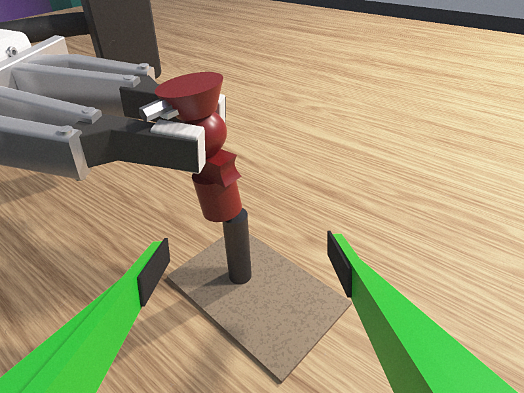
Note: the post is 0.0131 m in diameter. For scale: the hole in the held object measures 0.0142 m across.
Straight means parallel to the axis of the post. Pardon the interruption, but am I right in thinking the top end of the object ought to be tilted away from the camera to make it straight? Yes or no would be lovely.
No

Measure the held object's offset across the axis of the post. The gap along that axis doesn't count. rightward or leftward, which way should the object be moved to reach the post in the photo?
rightward

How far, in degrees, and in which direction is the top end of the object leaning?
6.5° to the left
